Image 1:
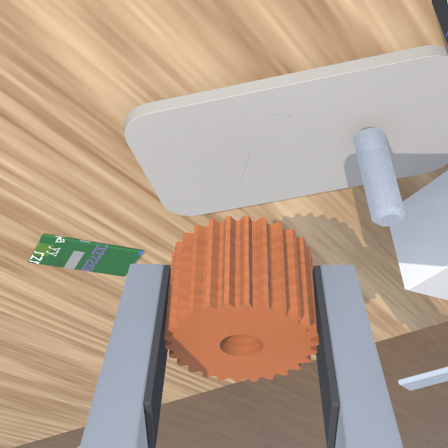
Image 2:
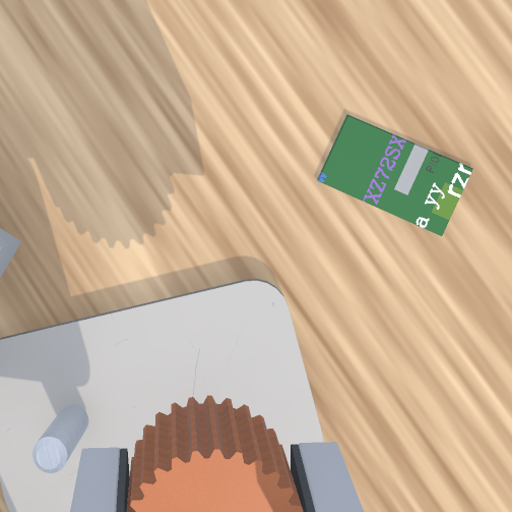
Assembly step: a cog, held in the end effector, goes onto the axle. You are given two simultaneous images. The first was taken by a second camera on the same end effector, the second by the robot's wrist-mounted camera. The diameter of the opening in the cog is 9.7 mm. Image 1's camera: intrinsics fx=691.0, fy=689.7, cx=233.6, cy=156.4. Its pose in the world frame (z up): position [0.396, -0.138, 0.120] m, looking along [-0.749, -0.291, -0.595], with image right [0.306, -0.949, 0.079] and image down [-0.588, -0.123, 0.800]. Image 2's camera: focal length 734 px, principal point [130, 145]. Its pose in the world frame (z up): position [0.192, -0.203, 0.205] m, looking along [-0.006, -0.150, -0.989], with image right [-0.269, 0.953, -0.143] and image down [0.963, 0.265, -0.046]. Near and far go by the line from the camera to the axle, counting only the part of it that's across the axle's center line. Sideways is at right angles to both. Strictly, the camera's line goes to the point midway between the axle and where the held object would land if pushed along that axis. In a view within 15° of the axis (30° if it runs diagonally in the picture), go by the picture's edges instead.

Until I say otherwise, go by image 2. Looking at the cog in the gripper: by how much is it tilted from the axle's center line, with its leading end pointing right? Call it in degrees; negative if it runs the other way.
-8
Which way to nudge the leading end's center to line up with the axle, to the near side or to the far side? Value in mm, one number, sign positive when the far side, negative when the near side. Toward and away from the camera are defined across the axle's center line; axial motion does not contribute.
15.9
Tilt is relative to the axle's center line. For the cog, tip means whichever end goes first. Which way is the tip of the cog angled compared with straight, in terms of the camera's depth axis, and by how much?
Toward the camera, 5°
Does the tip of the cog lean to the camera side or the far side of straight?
It leans to the camera side, by 5°.
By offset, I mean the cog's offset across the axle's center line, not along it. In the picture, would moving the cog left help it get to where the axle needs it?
Yes
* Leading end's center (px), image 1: [241, 260]
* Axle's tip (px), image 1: [389, 220]
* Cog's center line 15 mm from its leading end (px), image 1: [241, 313]
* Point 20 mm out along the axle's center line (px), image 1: [407, 292]
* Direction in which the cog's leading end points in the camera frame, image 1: [0.01, -0.71, 0.70]
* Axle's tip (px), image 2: [48, 457]
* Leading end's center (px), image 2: [208, 470]
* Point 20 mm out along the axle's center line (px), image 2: [24, 492]
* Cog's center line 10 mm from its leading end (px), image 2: [211, 496]
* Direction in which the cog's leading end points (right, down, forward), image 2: [0.05, -0.09, 0.99]
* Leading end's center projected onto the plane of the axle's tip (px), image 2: [209, 457]
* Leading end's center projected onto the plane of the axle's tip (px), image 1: [239, 232]
